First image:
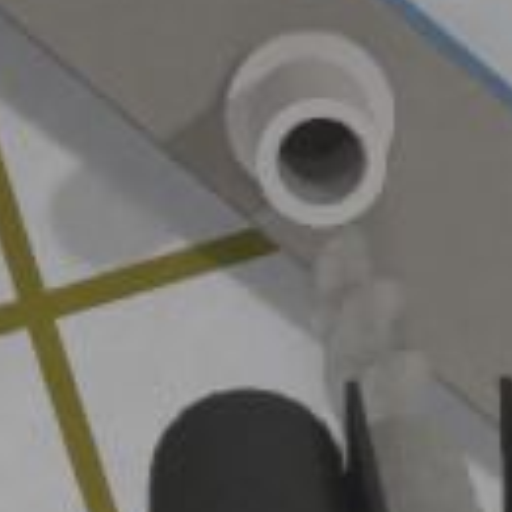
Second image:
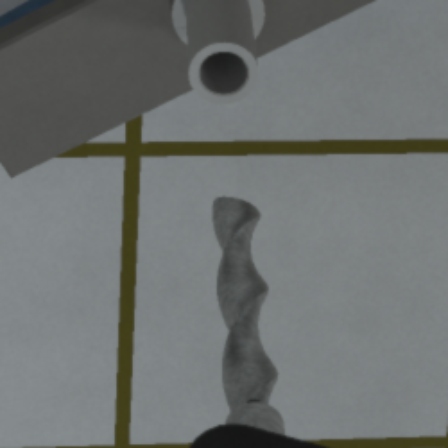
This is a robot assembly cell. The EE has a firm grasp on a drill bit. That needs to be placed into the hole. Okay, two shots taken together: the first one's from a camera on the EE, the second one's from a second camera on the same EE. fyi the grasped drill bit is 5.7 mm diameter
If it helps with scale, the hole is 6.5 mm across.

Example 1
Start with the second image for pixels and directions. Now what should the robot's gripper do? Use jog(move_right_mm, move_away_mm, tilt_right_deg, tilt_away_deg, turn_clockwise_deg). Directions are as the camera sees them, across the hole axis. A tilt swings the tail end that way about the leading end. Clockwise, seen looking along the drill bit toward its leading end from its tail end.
jog(-0.1, -0.1, 0, 0, 0)
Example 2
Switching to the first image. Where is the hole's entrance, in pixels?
(321, 162)
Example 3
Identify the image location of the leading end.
(350, 271)
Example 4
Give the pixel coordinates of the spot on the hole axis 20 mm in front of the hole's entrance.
(337, 225)
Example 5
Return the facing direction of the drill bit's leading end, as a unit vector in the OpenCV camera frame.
[0.06, -0.07, 1.00]
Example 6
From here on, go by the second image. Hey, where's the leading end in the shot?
(236, 207)
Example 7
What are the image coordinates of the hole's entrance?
(223, 73)
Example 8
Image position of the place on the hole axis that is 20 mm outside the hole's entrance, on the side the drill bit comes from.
(230, 150)
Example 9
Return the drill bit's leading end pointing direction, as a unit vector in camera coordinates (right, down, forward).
[0.01, -0.41, 0.91]
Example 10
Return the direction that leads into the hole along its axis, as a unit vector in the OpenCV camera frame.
[0.01, -0.40, 0.91]
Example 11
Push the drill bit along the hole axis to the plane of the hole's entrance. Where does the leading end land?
(224, 74)
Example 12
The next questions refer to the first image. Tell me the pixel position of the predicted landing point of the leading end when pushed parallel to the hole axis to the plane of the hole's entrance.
(321, 160)
